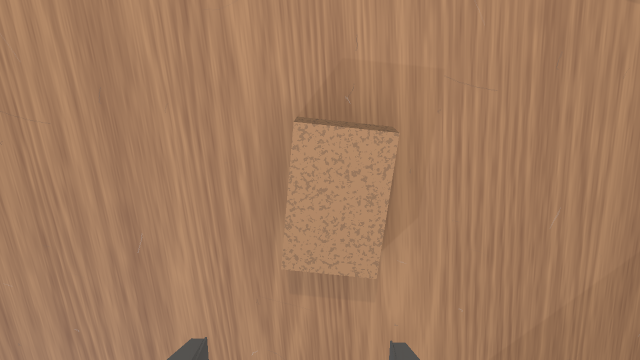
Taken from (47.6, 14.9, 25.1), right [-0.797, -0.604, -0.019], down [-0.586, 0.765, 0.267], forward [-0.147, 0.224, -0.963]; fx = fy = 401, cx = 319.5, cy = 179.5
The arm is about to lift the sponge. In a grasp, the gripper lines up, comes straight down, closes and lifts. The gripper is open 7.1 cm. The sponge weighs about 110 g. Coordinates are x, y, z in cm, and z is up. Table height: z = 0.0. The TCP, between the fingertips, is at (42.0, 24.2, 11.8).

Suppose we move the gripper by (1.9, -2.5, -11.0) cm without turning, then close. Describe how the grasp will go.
A finger hits the sponge on the way in.

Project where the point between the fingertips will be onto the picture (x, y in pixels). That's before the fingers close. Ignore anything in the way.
(309, 194)

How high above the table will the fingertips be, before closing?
0.8 cm
